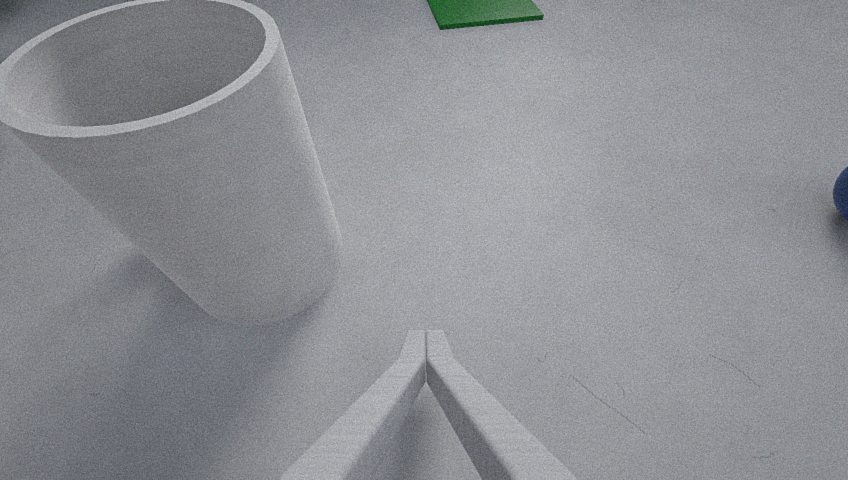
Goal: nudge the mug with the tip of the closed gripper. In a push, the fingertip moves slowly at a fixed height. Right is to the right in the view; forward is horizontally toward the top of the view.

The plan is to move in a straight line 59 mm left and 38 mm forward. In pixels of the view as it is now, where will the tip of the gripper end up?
[286, 256]

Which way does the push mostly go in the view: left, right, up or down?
left

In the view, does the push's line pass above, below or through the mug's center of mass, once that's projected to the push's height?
Through it

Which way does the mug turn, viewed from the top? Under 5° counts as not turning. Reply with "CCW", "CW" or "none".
none
